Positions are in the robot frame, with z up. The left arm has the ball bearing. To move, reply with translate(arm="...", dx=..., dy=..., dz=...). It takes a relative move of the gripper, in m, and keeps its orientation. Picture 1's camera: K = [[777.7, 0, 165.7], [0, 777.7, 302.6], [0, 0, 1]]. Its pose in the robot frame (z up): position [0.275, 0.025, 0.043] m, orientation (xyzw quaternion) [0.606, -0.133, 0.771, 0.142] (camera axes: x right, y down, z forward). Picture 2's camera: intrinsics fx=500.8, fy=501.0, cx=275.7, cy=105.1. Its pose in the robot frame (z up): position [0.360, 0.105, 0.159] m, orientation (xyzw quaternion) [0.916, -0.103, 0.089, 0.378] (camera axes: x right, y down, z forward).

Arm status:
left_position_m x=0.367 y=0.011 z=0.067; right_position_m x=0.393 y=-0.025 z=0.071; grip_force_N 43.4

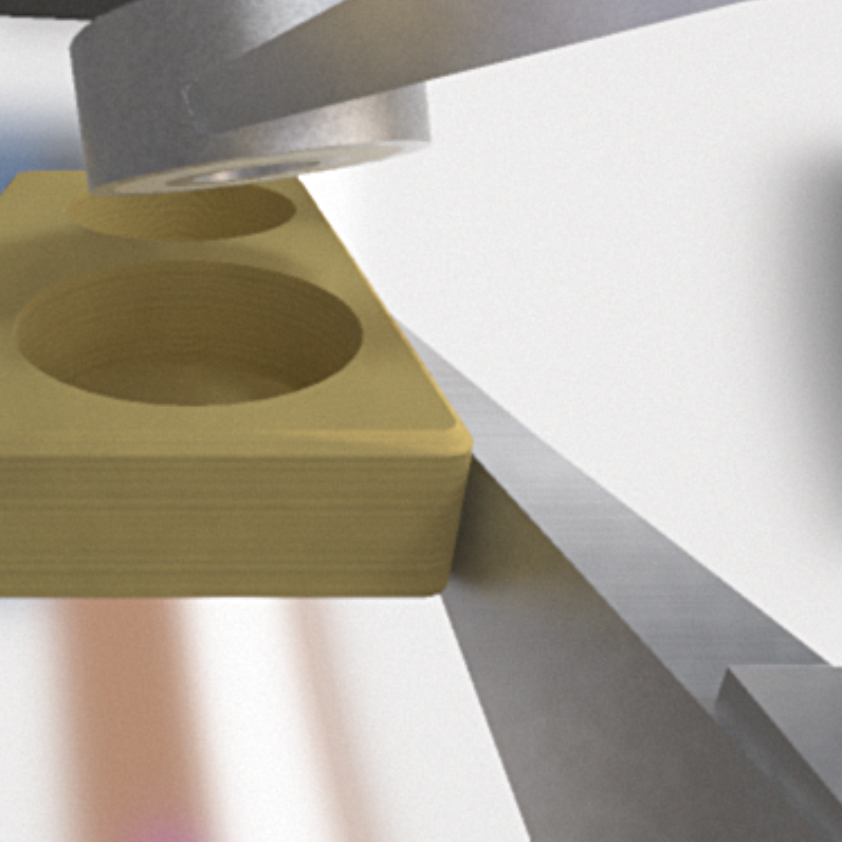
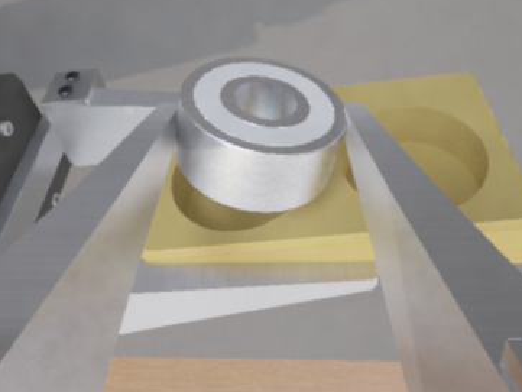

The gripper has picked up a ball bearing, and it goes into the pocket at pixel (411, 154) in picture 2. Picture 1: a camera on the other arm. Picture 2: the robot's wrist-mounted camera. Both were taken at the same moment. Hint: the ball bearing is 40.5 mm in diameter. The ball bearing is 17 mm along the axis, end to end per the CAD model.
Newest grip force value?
43.4 N
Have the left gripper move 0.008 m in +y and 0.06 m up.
translate(arm="left", dx=0.000, dy=0.008, dz=0.060)
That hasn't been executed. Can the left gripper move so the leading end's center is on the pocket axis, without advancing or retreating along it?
translate(arm="left", dx=0.043, dy=0.000, dz=0.002)
